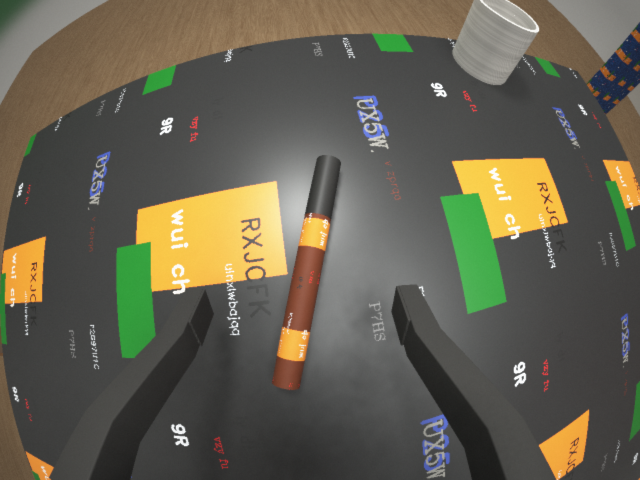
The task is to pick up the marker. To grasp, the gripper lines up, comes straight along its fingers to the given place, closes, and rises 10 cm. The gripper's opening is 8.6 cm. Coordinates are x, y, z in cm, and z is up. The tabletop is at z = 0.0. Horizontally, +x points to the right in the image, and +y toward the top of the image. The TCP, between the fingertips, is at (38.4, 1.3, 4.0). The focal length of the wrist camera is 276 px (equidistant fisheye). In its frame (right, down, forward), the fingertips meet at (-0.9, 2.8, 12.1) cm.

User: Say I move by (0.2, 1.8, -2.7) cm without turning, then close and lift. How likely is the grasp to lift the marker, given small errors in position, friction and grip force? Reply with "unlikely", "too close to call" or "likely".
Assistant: likely

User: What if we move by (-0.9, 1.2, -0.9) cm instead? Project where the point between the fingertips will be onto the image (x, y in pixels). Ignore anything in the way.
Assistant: (282, 279)

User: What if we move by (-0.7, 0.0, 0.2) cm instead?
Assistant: (282, 302)

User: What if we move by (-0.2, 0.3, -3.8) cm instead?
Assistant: (301, 300)

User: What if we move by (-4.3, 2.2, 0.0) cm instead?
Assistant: (212, 253)

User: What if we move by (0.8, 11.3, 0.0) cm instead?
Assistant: (317, 103)
